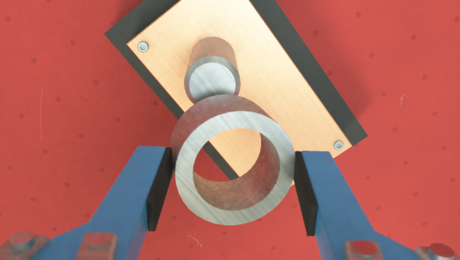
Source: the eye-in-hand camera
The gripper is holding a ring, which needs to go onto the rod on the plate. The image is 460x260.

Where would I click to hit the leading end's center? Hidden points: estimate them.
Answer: [223, 146]
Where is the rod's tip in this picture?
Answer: [212, 85]
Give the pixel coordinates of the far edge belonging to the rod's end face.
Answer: [212, 107]
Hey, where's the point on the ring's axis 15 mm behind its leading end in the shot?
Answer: [232, 162]
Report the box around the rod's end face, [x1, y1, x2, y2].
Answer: [189, 62, 235, 107]
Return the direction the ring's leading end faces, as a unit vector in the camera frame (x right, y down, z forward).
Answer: [-0.21, -0.31, 0.93]
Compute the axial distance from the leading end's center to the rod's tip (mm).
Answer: 10.7
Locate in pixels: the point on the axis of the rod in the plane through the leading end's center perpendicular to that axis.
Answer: [212, 94]
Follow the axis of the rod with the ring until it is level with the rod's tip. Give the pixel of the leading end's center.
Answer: [223, 134]
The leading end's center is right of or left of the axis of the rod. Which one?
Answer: Right
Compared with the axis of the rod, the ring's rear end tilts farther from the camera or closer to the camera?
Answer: Closer
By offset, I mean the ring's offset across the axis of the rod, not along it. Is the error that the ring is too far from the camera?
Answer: Yes
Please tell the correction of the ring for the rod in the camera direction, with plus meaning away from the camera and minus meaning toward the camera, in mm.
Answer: -19.0 mm
